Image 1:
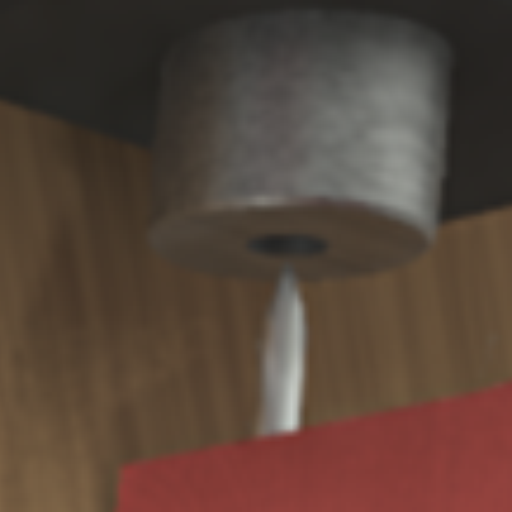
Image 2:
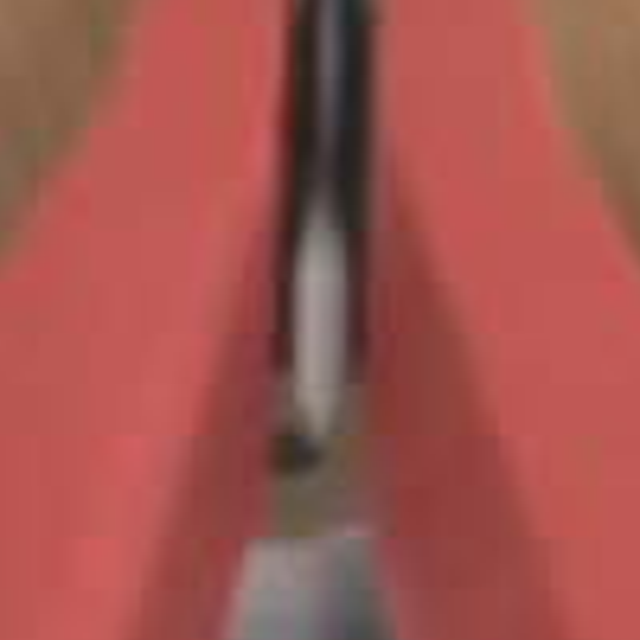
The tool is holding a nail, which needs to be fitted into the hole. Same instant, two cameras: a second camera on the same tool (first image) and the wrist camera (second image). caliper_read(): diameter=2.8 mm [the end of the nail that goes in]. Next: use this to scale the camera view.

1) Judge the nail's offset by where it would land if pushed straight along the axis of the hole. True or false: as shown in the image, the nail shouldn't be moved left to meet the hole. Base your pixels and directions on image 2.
False
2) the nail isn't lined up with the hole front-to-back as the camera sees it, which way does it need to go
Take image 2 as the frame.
back, away from the camera
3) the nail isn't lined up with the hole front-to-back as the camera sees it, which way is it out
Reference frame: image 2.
forward, toward the camera
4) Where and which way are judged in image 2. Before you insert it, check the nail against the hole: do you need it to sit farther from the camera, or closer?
Farther
